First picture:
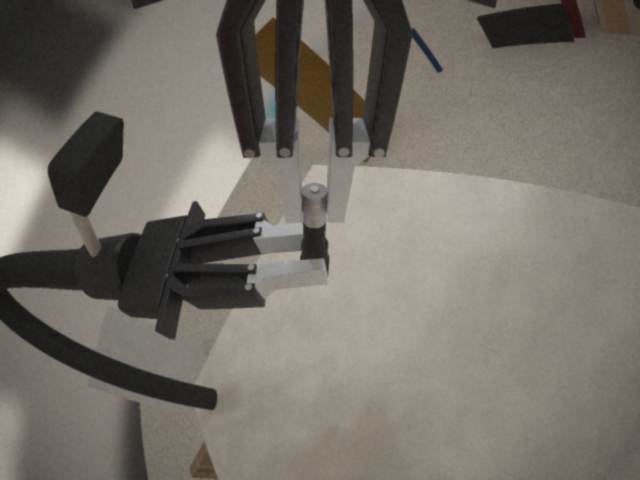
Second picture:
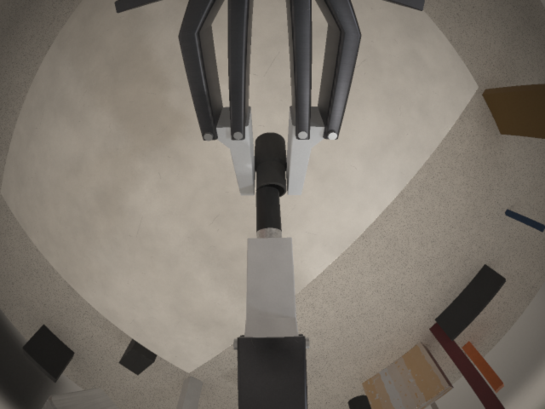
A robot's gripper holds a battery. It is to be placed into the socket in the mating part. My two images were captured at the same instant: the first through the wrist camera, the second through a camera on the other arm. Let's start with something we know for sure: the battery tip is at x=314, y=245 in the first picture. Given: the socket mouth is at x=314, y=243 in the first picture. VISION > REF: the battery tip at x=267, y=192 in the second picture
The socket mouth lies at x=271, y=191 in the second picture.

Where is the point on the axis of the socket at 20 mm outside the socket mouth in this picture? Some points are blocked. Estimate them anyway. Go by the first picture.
x=314, y=224
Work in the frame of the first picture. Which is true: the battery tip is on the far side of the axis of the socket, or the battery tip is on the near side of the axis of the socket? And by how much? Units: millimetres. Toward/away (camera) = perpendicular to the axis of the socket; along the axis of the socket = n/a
near side, 2.4 mm
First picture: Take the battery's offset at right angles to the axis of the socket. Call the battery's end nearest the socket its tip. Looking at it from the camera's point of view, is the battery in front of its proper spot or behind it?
front
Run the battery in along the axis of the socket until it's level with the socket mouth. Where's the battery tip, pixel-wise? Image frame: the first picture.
x=314, y=246
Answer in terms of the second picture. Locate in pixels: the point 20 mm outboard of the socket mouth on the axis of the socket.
x=272, y=220
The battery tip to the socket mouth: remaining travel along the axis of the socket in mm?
0.9 mm
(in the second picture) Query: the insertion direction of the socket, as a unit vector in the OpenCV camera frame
[-0.03, -0.87, 0.49]
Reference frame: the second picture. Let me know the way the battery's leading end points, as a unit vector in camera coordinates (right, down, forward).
[-0.04, -0.87, 0.48]
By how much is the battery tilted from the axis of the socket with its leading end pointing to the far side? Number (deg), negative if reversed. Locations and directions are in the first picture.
-1.1
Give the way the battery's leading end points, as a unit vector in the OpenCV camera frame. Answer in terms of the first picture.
[-0.02, 0.61, 0.79]
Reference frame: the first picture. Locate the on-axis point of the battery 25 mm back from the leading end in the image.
x=314, y=221
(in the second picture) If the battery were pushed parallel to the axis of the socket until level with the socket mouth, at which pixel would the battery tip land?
x=267, y=191
